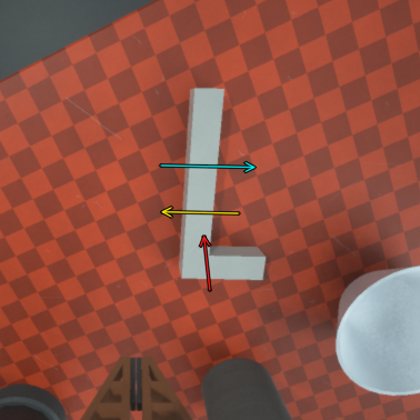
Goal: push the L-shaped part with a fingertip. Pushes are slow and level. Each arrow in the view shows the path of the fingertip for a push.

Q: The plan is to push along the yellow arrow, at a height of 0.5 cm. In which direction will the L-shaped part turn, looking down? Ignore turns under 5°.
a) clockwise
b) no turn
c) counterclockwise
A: a
